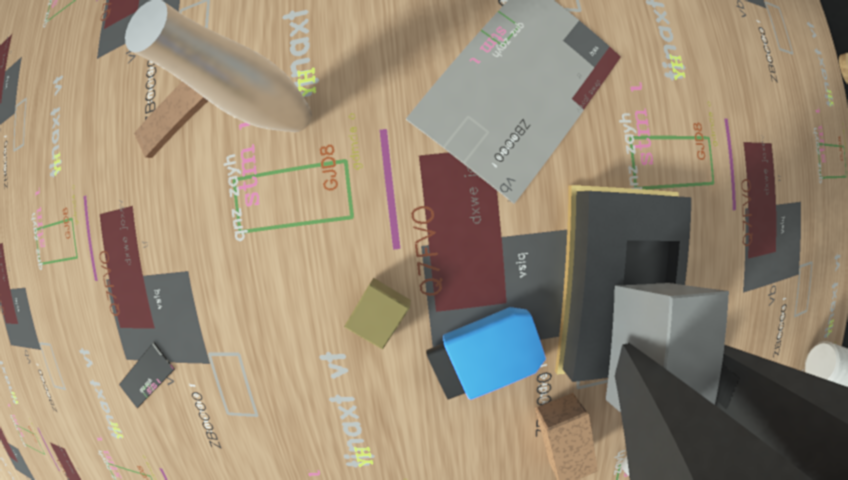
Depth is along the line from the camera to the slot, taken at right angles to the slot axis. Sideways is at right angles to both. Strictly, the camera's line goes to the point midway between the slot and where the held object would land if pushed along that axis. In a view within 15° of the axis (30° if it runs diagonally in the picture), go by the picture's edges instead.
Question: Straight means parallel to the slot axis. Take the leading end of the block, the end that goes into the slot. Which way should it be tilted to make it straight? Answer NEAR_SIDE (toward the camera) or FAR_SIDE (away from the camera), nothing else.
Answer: NEAR_SIDE
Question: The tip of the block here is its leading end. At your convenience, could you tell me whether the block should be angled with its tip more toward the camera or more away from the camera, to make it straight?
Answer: Toward
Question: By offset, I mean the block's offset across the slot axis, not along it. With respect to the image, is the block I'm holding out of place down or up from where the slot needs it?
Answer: down
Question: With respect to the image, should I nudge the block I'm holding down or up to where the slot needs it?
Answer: up
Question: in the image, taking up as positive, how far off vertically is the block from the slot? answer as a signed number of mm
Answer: -17.3 mm
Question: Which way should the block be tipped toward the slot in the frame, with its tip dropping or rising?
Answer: rising
